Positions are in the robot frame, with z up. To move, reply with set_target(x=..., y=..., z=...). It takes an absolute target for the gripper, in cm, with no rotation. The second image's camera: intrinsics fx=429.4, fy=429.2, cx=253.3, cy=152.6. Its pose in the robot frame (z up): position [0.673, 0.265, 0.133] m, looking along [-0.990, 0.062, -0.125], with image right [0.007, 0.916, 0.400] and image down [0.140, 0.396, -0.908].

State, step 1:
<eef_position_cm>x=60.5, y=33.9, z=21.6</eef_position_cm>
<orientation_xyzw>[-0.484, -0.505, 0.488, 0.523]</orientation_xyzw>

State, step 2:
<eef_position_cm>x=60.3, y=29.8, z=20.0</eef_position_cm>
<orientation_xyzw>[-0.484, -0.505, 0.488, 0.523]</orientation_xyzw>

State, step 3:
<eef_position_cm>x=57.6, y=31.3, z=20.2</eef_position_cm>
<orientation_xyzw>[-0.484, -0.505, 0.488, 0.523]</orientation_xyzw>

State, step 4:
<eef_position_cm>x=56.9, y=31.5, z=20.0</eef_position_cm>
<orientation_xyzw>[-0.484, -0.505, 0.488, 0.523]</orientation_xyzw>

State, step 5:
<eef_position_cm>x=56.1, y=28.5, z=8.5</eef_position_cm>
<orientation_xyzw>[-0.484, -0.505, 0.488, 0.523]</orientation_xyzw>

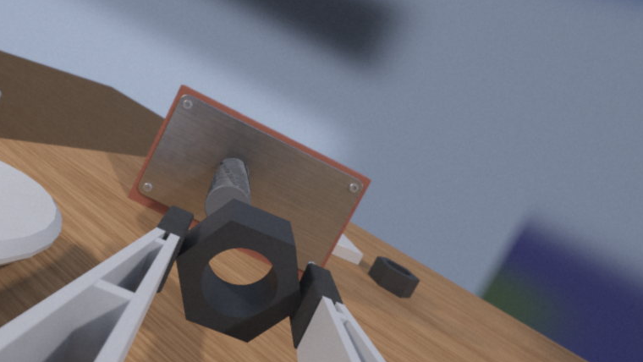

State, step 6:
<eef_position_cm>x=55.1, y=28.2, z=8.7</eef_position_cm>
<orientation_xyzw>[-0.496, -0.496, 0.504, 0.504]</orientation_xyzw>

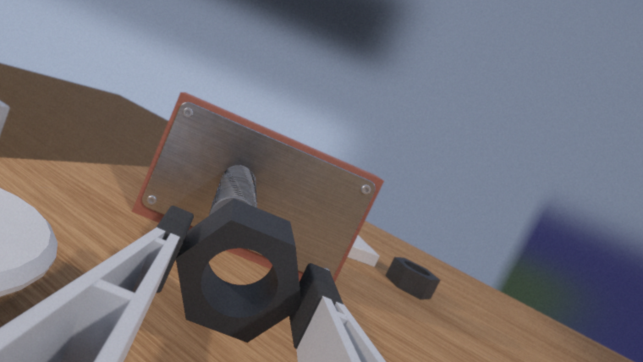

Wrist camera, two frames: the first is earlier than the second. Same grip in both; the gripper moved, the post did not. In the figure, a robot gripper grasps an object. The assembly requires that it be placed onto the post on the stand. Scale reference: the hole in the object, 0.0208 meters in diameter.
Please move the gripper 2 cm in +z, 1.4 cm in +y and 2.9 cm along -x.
set_target(x=52.2, y=29.6, z=10.7)
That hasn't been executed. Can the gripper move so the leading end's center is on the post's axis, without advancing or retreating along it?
set_target(x=55.1, y=27.8, z=8.5)
